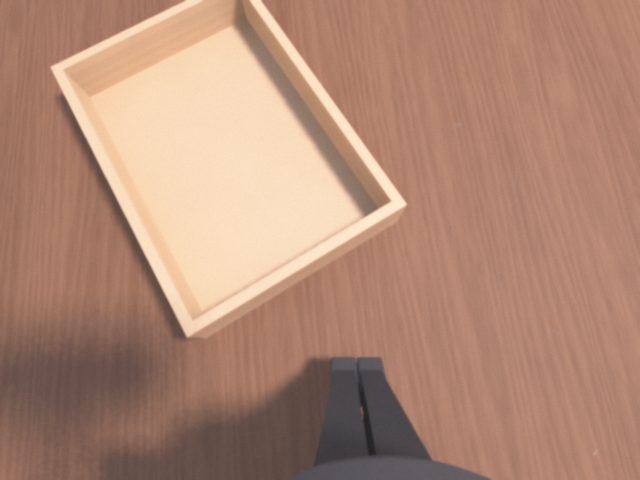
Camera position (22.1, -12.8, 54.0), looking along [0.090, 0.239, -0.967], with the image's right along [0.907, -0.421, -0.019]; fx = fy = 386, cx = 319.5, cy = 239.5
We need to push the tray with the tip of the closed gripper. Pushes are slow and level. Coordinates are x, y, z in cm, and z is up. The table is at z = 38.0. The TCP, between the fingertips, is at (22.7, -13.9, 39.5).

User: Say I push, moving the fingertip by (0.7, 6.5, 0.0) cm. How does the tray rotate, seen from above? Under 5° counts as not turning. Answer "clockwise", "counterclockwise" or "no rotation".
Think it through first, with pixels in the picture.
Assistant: The push goes from (355, 364) to (298, 200).
In the picture, it goes mostly up.
The center of mass is at (227, 150). Projected to the push's height, it's at (222, 140).
The push's line passes right of the center of mass.
Pushing up, right of the center of mass, turns it counterclockwise.
Answer: counterclockwise

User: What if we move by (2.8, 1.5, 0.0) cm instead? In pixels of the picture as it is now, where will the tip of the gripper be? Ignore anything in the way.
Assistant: (404, 292)
